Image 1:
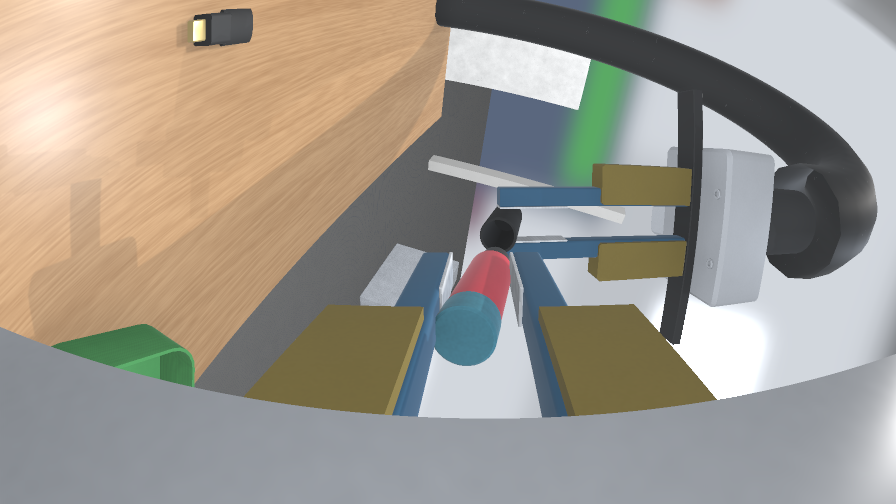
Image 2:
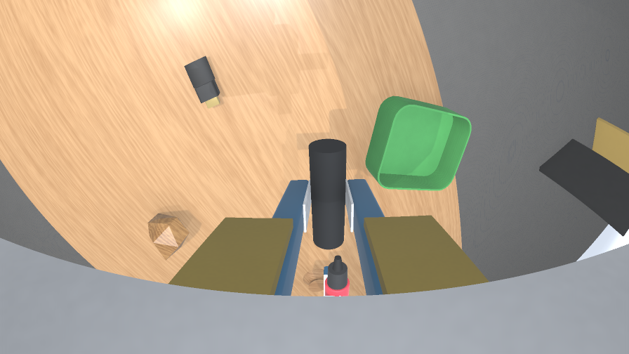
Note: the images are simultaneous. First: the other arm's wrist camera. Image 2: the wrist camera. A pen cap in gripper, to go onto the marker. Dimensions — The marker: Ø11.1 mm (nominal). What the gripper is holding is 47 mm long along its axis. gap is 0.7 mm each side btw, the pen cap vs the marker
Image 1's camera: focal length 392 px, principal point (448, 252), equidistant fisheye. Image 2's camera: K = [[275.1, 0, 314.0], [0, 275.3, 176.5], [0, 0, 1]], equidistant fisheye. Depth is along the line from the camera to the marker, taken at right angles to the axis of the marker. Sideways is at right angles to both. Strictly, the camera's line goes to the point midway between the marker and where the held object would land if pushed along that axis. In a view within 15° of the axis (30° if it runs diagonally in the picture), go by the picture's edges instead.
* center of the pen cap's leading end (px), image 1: (498, 235)
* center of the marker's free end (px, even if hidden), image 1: (497, 255)
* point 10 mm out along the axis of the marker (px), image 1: (500, 248)
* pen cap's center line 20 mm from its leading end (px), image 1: (502, 226)
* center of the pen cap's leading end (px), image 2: (328, 239)
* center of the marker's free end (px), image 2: (337, 257)
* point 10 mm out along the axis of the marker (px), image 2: (338, 242)
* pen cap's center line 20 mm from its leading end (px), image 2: (328, 204)
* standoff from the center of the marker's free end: 11.4 mm
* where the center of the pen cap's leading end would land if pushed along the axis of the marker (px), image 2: (328, 256)
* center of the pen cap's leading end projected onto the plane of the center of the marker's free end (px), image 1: (494, 242)
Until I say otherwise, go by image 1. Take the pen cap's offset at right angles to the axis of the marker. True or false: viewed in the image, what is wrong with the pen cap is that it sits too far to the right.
False
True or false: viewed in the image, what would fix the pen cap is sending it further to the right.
True
